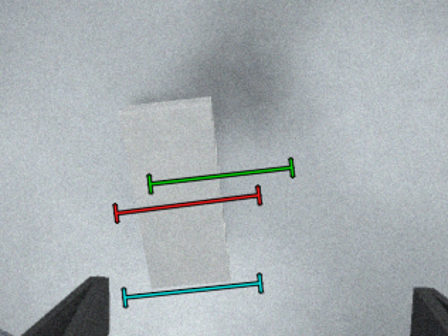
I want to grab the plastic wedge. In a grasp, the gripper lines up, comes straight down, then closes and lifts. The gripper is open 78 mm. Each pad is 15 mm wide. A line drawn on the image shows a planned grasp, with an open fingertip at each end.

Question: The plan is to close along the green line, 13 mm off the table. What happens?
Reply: A finger hits the plastic wedge on the way in.
